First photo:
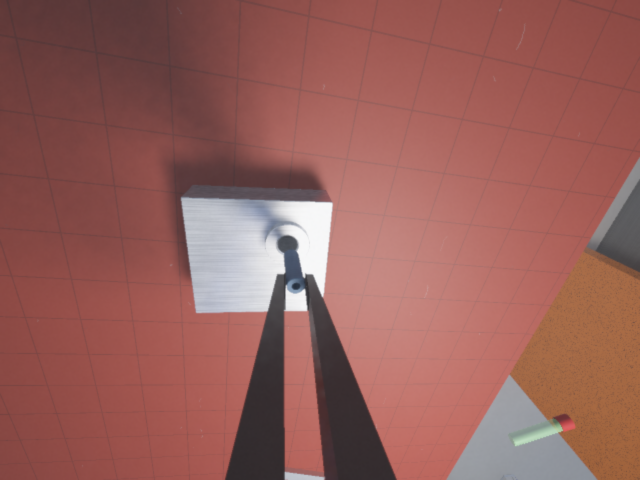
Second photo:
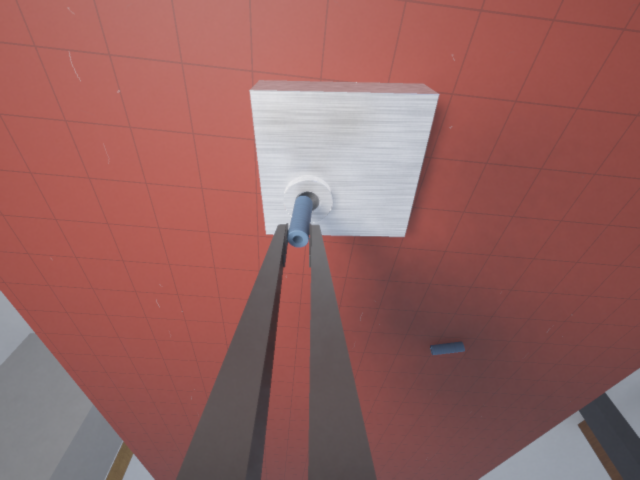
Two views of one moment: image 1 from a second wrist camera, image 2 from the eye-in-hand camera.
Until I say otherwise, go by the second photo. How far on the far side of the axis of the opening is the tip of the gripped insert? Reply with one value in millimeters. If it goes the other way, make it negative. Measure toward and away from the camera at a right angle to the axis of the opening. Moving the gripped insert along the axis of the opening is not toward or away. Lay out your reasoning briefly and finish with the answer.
The second photo: tip at (303,203), opening at (308,202)
The first photo: tip at (291,256), opening at (287,245)
Let g be the gap along the axis, d the offset away from the second photo's camera, and s the offset to the right in the second photo
s ≈ -2.2 mm
In the second photo it looks 0.8 mm out along the axis: 0.5 g + 0.86 d + 0.01 s = 0.8
In the first photo it looks 6.4 mm out along the axis: 0.45 g - 0.88 d - 0.15 s = 6.4
Solving: g = 7.2 mm, d = -3.2 mm
Answer: -3.2

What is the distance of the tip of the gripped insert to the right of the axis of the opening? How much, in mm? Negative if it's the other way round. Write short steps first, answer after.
Tip at (303,203), opening at (308,202)
Gap along the axis ≈ 7.2 mm
Pushed straight in, it lands at (304,196)
Its miss has a component of 4.3 px left
Scale that way ≈ 1.92 px/mm
Offset = 4.3 / 1.92 = 2.2 mm
Answer: -2.2
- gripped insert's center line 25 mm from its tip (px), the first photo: (295,281)
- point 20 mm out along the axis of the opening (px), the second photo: (306,224)
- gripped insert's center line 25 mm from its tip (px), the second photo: (298,233)
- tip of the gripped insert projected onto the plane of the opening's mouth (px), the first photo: (290,250)

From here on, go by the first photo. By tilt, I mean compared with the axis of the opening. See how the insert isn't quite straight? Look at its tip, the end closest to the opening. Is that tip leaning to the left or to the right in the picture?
Left

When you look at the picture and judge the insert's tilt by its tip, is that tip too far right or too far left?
The tip is too far left.
